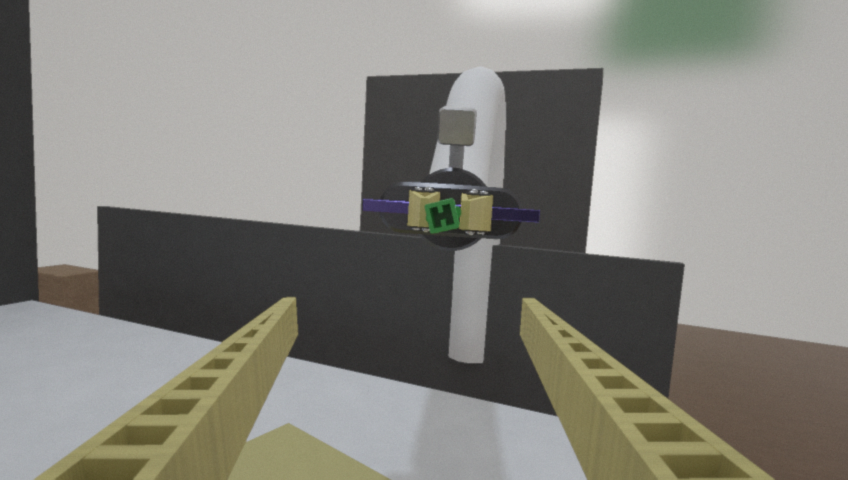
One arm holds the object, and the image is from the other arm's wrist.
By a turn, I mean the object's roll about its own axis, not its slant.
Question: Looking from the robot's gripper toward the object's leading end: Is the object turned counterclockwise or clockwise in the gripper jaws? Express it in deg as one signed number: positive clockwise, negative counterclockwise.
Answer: 16

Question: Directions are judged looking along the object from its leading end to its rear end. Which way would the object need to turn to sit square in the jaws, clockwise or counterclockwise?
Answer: clockwise
